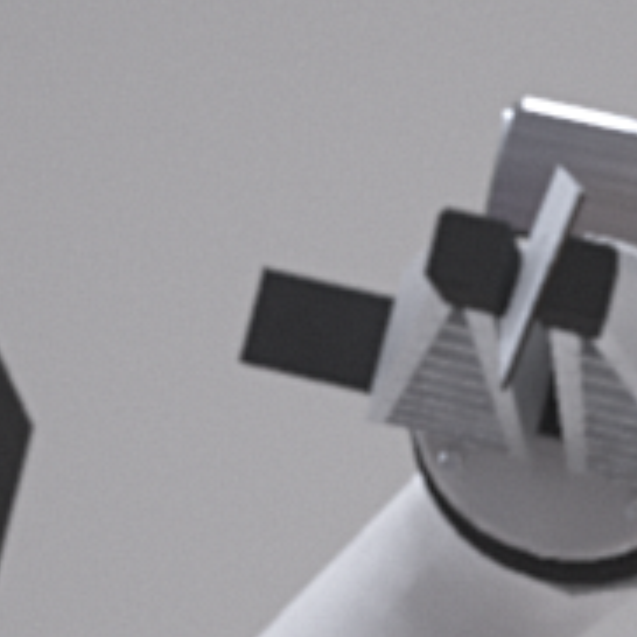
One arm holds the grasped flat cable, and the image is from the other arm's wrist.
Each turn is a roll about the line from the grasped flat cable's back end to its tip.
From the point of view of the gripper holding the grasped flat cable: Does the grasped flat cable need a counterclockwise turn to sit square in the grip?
no

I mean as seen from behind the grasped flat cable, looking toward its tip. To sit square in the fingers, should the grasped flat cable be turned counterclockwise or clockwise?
clockwise

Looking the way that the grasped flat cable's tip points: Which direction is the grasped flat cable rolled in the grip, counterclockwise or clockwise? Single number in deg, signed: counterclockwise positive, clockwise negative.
10
